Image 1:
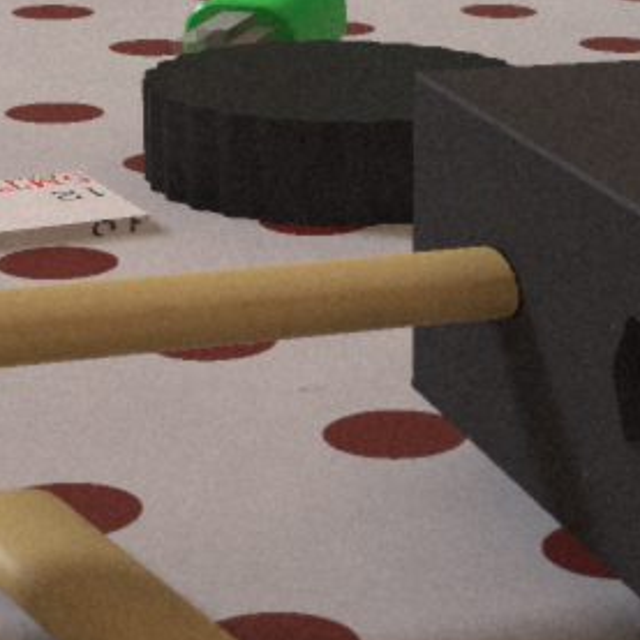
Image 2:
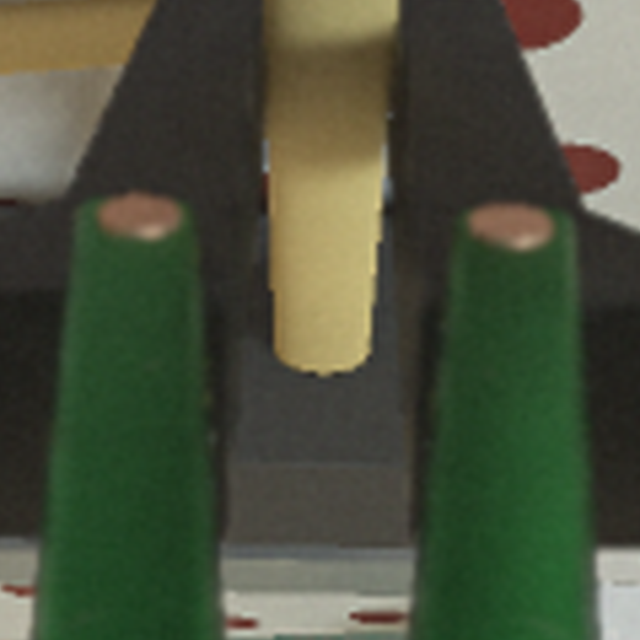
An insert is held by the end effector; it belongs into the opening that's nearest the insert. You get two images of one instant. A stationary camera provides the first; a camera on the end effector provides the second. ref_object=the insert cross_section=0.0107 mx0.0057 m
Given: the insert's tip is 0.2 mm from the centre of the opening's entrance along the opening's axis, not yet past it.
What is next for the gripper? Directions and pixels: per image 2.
It's lined up and straight, so slide it straight in.
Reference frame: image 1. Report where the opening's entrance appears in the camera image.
(499, 282)
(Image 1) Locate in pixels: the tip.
(498, 281)
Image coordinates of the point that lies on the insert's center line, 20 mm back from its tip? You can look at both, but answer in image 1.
(274, 302)
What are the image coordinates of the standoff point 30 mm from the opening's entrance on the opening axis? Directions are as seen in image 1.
(157, 315)
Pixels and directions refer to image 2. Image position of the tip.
(321, 350)
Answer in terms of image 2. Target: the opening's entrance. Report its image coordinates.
(321, 349)
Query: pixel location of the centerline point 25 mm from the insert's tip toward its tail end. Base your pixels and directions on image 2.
(323, 260)
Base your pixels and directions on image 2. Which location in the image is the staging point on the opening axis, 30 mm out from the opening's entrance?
(324, 238)
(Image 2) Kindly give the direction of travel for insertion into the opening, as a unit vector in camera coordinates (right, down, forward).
[-0.06, 0.44, 0.90]
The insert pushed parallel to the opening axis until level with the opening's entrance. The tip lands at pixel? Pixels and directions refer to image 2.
(321, 350)
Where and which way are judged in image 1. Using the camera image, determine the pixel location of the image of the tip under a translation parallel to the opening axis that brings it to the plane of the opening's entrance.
(499, 281)
